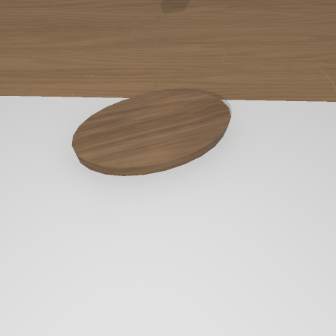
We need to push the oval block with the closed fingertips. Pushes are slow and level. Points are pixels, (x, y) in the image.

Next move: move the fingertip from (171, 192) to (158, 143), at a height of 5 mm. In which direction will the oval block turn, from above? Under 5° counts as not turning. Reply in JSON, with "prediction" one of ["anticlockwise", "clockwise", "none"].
{"prediction": "none"}

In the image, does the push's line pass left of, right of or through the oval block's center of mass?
Through it
